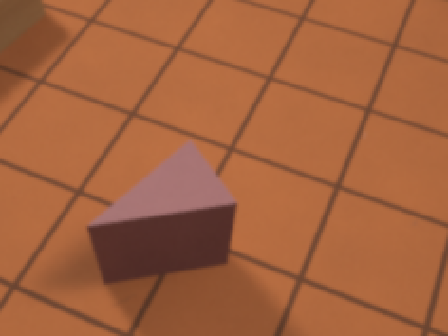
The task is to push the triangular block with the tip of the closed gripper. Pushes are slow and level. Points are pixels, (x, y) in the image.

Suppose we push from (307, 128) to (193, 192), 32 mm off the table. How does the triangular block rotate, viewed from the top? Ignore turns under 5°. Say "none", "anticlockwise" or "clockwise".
none
